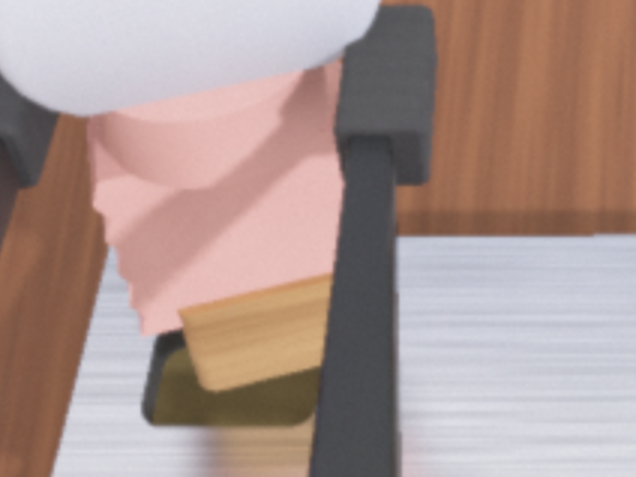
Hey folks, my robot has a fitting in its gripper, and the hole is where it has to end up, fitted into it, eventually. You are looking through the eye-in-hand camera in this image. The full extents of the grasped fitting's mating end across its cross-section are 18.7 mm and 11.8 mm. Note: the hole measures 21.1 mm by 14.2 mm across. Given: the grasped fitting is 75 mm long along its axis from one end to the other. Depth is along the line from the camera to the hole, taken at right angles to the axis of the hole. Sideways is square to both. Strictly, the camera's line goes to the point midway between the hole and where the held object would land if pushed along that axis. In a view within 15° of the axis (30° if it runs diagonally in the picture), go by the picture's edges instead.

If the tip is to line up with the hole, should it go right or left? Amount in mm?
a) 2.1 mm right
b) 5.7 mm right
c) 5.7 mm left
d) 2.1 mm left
c

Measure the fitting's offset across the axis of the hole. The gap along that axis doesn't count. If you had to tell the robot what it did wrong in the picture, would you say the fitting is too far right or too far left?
I'd say it's too far right.

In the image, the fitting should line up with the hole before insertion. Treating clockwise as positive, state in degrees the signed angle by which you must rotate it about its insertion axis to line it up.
+16°

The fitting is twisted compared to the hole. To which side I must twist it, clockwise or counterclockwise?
Clockwise

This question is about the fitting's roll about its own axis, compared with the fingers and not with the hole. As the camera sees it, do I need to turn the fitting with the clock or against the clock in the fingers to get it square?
with

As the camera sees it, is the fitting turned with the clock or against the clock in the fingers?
against

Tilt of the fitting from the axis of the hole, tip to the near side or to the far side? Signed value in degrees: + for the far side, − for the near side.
0

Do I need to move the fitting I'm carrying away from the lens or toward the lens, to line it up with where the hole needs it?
I need to move it toward the lens.

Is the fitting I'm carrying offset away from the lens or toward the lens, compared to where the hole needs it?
It's offset away from the lens.

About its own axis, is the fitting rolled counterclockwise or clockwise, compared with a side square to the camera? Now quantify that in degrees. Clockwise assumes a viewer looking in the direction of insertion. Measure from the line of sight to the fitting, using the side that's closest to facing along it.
Clockwise, 4°

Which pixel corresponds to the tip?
(274, 334)

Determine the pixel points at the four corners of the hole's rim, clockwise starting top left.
(158, 321), (327, 320), (314, 427), (135, 428)

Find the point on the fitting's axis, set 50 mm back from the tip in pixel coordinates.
(206, 61)

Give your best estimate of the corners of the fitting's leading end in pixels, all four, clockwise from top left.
(195, 313), (339, 277), (355, 356), (205, 394)

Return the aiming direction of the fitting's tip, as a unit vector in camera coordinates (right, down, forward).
[0.00, 0.72, 0.69]

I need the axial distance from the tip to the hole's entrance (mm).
4.3 mm

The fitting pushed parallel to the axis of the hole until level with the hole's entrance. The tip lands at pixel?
(279, 352)
